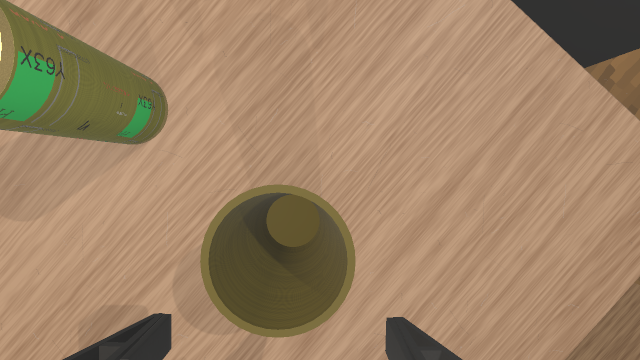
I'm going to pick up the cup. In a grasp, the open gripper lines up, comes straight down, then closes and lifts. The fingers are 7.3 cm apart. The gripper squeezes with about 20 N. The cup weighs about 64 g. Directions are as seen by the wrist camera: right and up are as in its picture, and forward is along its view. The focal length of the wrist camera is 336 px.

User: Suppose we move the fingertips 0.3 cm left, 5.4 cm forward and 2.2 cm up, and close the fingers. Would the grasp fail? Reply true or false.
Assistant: false

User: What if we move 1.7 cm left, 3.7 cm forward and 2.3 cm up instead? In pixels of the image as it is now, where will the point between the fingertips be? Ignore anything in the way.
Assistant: (252, 244)

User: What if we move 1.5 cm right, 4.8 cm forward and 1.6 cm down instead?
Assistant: (322, 321)

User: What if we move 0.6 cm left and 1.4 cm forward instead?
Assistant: (267, 316)

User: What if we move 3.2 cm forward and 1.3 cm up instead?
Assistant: (288, 268)

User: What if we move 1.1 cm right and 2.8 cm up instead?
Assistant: (311, 251)

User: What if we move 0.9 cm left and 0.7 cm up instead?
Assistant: (254, 310)

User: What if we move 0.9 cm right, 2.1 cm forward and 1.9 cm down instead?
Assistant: (309, 355)
